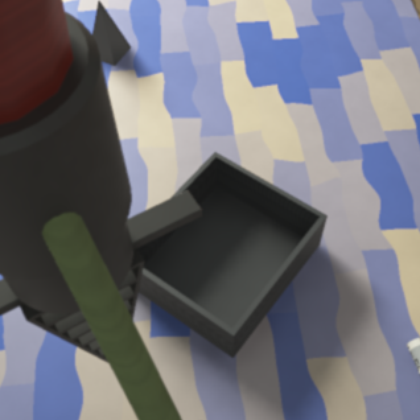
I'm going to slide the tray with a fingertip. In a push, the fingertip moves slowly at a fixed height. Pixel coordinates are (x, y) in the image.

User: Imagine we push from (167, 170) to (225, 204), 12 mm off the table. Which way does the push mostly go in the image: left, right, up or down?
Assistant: right

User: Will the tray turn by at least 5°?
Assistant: Yes
